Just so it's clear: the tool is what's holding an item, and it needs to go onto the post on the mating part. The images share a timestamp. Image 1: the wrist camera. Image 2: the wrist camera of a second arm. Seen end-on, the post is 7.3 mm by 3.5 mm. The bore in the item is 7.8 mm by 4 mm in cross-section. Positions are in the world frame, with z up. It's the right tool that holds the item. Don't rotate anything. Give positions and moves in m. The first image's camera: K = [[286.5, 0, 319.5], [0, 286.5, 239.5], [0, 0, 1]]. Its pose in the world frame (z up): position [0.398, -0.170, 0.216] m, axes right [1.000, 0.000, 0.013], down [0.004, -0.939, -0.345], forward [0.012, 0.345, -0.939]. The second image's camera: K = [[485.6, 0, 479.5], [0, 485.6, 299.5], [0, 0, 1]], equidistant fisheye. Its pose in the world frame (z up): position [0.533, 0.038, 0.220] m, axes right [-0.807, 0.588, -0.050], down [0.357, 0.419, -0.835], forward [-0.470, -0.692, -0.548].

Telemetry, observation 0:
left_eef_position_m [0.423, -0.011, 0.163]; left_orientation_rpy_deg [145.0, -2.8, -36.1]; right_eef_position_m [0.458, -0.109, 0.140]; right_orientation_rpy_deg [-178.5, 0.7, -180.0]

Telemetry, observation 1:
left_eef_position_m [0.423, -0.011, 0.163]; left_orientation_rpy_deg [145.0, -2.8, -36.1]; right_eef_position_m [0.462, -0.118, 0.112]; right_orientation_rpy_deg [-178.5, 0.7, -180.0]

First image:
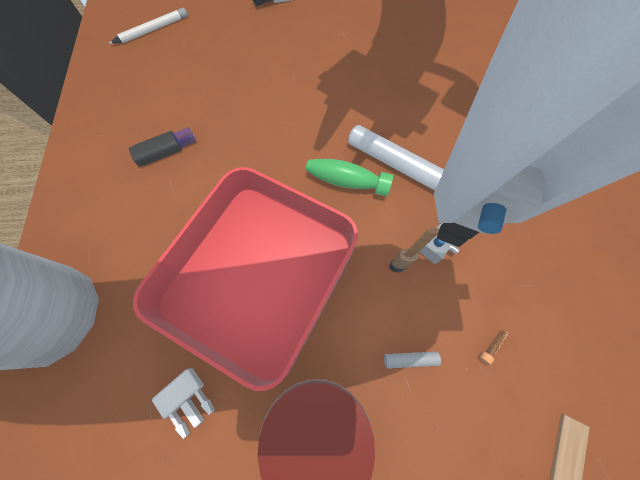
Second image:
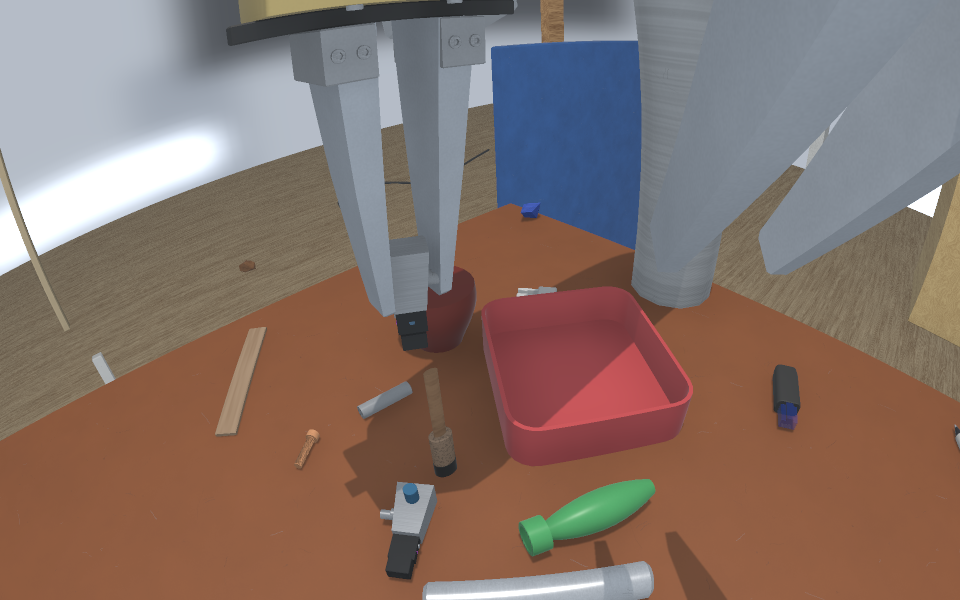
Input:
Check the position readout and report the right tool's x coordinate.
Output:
0.462
